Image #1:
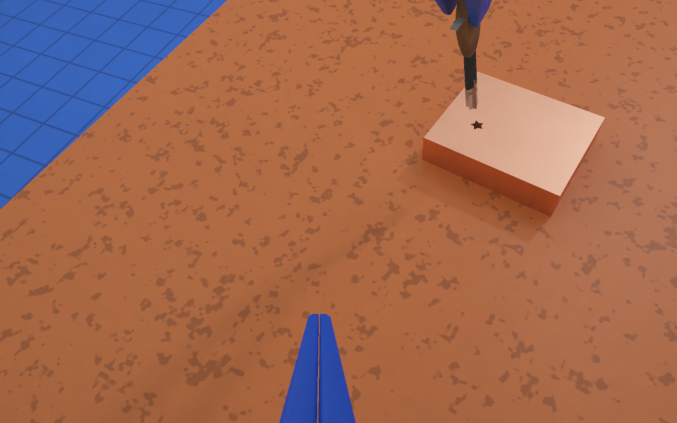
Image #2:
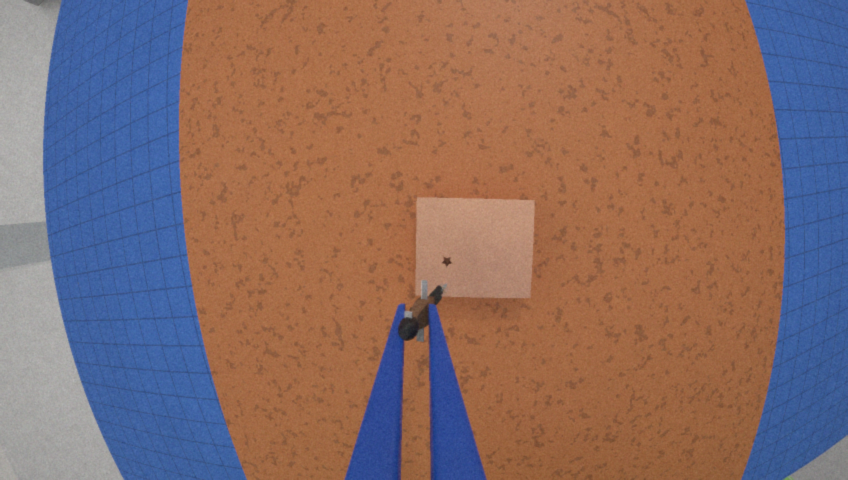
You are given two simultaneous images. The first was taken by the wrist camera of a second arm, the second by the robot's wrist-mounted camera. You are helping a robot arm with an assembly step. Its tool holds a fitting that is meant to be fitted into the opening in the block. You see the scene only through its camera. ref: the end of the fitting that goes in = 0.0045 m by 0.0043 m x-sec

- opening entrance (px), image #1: (477,125)
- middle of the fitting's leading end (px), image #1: (472,106)
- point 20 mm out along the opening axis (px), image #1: (484,87)
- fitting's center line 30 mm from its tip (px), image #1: (468,38)
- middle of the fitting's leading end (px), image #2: (444,286)
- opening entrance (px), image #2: (446,261)
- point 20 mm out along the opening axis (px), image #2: (445,268)
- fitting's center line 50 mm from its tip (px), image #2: (411,324)
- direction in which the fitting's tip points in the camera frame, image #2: [0.25, -0.11, 0.96]
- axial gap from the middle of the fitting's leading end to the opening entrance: 17 mm
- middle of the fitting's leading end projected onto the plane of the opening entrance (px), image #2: (445,279)
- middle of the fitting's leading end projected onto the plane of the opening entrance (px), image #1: (466,138)
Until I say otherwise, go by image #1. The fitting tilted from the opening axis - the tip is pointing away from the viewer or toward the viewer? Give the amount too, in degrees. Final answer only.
toward, 1 deg
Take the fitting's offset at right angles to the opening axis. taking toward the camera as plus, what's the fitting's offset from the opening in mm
+8 mm
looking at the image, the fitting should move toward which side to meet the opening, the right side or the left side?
the right side
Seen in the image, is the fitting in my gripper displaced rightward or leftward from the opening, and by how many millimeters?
Leftward, 3 mm
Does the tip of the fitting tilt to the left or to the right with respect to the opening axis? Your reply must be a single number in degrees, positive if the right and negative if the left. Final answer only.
10
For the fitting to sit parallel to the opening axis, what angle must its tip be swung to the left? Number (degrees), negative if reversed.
10
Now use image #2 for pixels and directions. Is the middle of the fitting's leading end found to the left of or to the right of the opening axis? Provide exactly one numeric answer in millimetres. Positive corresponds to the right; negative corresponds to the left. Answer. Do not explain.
-1
